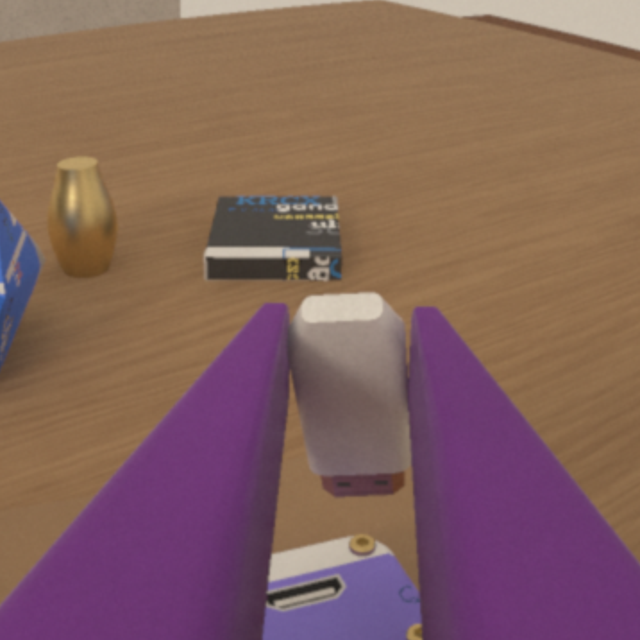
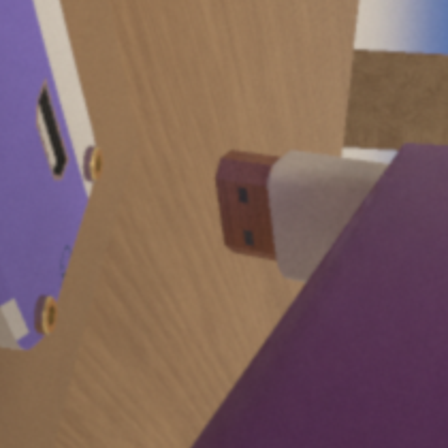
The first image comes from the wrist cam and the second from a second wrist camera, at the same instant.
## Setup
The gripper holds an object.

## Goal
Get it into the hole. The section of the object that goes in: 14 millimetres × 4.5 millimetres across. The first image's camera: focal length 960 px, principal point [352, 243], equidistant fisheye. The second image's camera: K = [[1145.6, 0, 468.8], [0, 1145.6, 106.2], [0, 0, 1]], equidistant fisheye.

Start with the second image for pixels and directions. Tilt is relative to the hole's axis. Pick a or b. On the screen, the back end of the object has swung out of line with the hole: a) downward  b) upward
a

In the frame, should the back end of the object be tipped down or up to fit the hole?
up

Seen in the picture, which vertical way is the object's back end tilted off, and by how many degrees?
Down, 4°

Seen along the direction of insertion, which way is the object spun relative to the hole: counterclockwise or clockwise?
It's spun clockwise.

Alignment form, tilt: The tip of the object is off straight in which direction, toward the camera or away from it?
The tip is off straight by 21° away from the camera.

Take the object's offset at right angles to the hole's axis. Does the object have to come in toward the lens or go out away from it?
in

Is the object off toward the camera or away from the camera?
away from the camera

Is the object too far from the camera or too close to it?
Too far from the camera, by 7.8 mm.

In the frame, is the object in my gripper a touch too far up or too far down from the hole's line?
down

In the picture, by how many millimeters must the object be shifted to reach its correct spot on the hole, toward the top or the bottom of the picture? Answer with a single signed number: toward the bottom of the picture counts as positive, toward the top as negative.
-7.2 mm
